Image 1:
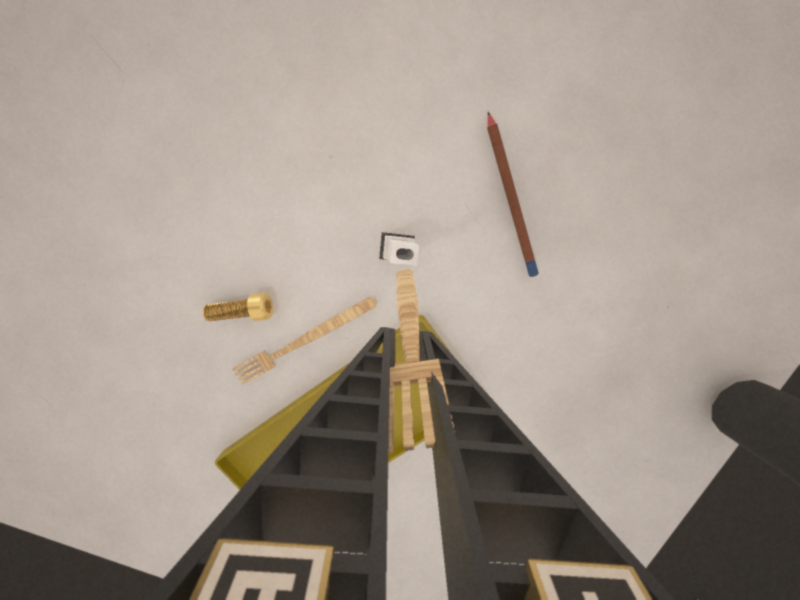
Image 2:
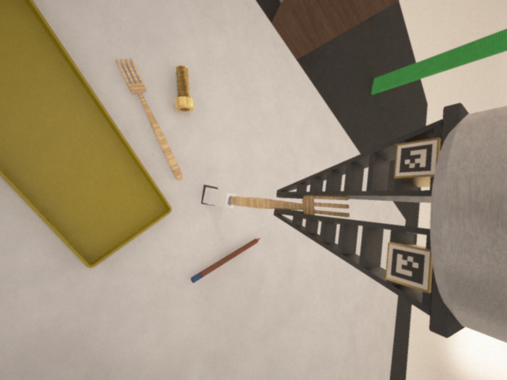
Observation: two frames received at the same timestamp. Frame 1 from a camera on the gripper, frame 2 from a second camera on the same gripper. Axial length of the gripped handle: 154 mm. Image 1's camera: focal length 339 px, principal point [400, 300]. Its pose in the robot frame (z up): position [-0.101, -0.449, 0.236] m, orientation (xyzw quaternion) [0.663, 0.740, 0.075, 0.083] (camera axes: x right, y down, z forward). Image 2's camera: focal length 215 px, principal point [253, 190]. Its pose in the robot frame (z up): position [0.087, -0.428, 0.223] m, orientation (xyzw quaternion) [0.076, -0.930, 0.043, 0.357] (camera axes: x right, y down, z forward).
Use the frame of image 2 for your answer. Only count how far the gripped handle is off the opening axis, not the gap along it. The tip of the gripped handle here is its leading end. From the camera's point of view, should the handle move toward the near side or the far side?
Toward the far side.
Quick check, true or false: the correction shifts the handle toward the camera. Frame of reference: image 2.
False
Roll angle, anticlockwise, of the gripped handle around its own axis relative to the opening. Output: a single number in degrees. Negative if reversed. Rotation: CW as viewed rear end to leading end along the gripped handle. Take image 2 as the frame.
15
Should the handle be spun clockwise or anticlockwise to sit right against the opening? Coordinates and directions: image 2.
clockwise
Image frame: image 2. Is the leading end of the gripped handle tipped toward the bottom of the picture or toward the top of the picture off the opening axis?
Down
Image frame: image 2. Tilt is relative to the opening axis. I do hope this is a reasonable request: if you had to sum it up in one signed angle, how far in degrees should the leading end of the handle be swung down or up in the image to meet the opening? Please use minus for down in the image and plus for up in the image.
+4°
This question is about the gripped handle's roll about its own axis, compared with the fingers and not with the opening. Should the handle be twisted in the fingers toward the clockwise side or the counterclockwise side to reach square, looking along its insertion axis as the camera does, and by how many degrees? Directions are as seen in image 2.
the clockwise side, 15 degrees
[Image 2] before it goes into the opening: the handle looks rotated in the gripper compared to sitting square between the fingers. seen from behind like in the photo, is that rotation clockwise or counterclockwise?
counterclockwise
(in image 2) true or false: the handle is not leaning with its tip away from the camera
false
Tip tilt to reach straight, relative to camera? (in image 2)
8° toward the camera.
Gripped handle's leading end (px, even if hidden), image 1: [404, 271]
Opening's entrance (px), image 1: [404, 254]
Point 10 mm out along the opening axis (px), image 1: [406, 255]
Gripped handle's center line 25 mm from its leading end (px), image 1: [405, 283]
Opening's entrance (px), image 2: [230, 200]
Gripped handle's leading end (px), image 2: [232, 200]
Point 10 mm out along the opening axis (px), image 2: [235, 201]
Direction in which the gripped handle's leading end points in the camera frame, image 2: [-0.56, 0.00, 0.83]
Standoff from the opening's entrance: 17.9 mm
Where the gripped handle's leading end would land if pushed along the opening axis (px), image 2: [224, 198]
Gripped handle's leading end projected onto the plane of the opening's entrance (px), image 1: [401, 268]
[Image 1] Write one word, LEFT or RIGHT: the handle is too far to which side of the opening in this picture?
LEFT
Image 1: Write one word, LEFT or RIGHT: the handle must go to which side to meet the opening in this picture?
RIGHT
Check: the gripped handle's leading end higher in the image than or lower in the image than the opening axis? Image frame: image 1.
Lower
